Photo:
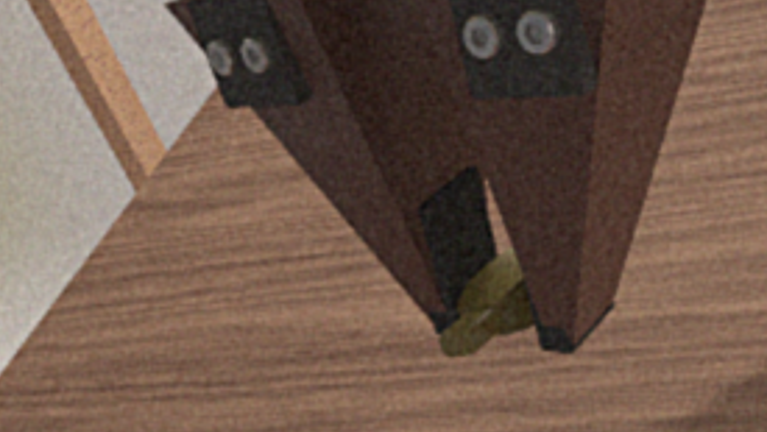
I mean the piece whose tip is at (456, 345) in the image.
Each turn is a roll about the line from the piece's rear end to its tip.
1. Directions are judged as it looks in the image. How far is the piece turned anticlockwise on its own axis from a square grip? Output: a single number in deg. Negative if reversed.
14
